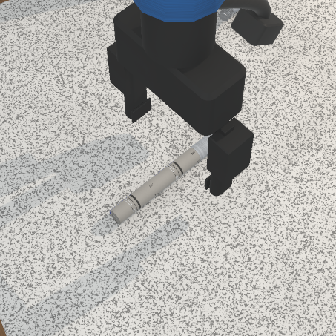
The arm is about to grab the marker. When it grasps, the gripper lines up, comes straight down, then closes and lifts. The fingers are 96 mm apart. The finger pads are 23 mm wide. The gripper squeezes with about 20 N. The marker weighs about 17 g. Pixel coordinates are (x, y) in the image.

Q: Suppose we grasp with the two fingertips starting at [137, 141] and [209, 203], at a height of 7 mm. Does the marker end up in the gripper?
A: Yes
